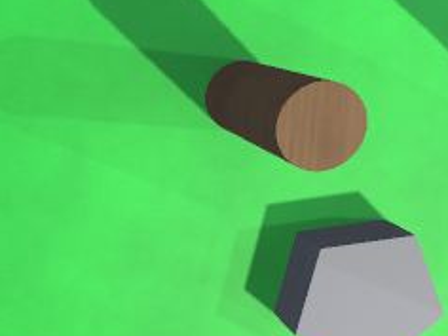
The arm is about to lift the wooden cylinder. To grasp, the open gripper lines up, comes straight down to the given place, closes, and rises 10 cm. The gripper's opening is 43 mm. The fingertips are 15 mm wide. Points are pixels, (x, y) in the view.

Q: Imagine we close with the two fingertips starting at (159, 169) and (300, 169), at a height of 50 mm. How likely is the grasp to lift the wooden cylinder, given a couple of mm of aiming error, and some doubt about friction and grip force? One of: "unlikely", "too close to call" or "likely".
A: unlikely
